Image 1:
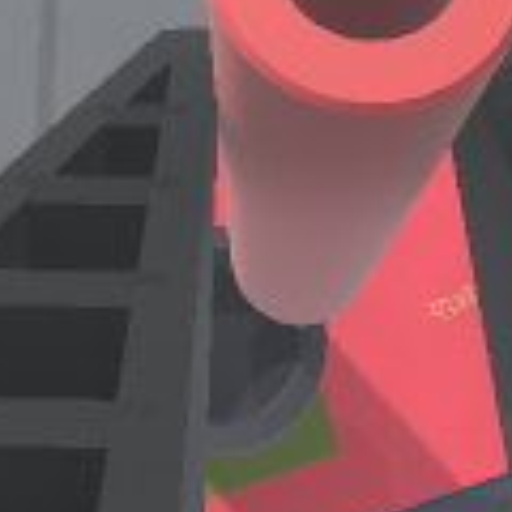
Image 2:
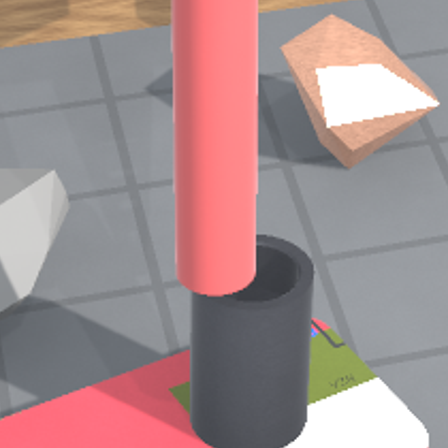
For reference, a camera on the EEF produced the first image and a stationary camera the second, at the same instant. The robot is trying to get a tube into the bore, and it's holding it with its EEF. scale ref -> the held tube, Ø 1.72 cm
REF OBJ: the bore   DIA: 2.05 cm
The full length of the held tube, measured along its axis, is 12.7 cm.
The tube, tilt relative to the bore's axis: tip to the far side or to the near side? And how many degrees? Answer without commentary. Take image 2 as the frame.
0 deg
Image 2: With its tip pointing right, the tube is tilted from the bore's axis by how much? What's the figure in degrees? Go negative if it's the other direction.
1
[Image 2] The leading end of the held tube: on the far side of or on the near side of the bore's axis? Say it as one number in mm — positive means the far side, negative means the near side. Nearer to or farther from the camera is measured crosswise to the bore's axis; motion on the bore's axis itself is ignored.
-11
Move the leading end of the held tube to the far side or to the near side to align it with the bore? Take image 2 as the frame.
Far side
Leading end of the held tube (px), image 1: x=300, y=253
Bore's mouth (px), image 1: x=219, y=335
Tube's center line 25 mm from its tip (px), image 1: x=306, y=225
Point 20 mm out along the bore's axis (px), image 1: x=214, y=321
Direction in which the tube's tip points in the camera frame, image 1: [0.04, 0.36, 0.93]
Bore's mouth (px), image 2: x=252, y=271
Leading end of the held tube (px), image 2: x=215, y=270
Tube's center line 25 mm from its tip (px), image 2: x=215, y=176
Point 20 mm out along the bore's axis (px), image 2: x=254, y=199
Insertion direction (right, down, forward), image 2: [-0.09, 0.83, 0.55]
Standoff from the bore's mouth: 9 mm
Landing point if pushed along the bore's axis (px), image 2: x=215, y=302
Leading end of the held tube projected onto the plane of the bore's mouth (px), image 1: x=299, y=262
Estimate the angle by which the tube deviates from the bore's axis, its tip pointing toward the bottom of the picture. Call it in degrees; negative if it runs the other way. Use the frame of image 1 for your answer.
0
